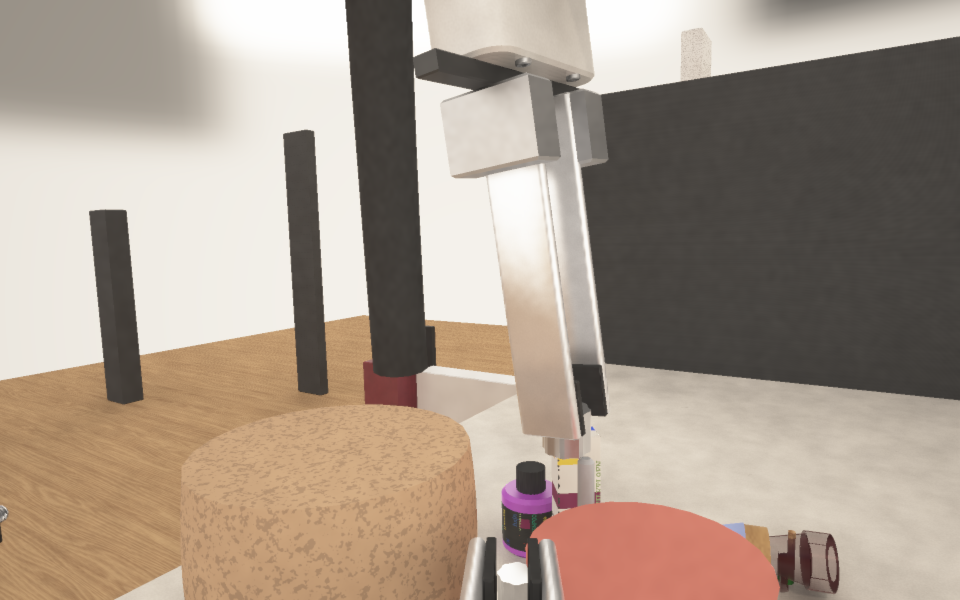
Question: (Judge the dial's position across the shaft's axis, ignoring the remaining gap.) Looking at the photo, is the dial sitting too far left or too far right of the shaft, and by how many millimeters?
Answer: Too far left, 6.9 mm
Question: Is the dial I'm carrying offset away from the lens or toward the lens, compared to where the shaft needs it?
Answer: It's offset away from the lens.
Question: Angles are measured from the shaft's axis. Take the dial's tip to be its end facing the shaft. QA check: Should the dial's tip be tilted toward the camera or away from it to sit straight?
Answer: The tip should be tilted 4.9° toward the camera.
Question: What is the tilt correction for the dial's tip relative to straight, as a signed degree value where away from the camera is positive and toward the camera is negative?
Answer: -4.9°
